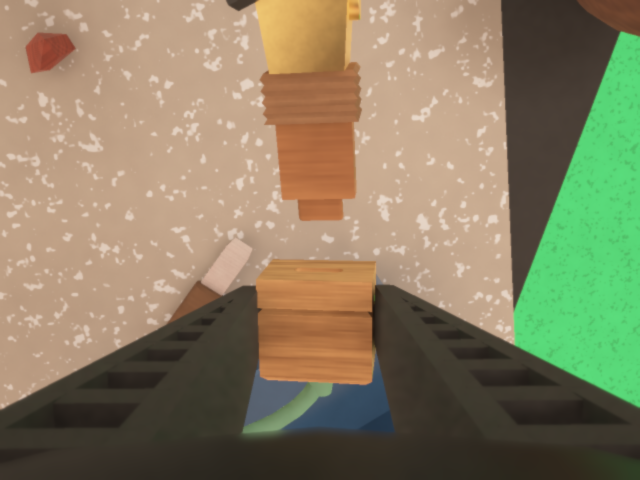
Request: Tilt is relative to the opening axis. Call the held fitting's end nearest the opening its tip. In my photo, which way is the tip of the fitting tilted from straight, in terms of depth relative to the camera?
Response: Away from the camera

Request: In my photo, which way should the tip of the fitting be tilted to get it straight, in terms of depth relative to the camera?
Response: Toward the camera

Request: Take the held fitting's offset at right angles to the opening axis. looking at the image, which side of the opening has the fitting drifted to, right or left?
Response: right

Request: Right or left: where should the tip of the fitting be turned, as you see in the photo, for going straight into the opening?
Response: left

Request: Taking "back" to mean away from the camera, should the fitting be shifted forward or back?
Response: back
